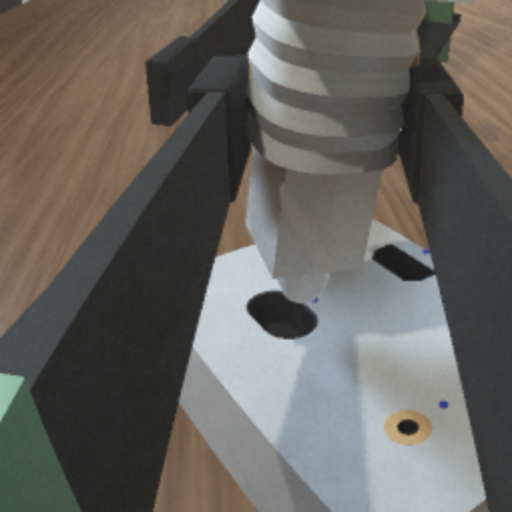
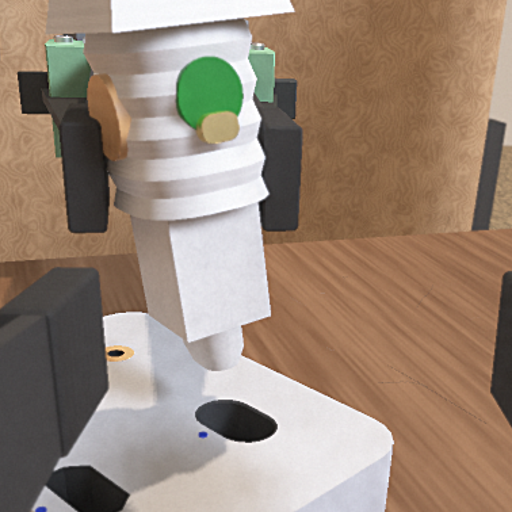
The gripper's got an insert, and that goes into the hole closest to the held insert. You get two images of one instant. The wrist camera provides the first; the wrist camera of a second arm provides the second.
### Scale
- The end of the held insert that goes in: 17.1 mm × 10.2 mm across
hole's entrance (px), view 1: (281, 313)
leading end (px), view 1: (296, 284)
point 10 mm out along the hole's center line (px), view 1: (280, 279)
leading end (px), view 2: (215, 359)
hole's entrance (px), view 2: (235, 420)
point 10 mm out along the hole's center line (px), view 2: (236, 380)
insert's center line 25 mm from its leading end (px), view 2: (198, 250)
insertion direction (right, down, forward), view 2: [-0.05, 0.89, 0.46]
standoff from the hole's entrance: 12.6 mm
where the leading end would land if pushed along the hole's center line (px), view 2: (215, 408)
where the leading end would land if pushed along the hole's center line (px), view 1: (297, 328)
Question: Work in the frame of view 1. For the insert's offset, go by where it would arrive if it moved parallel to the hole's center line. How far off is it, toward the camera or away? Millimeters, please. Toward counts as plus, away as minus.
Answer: +5.8 mm
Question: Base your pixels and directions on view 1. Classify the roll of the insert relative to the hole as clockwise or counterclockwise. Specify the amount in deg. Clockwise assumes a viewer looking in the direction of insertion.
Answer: 14° clockwise
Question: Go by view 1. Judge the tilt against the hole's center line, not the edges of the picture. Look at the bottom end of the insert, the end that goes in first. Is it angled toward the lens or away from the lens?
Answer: away
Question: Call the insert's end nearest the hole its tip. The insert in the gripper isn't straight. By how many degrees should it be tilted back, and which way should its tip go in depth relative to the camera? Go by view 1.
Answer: 3°, tip toward the camera
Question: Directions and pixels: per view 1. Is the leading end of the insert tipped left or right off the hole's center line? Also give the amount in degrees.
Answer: 7° left
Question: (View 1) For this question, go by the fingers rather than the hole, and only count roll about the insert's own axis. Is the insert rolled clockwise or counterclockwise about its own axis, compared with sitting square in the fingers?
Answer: counterclockwise
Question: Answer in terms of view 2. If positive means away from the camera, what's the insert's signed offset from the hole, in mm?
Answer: +5.0 mm
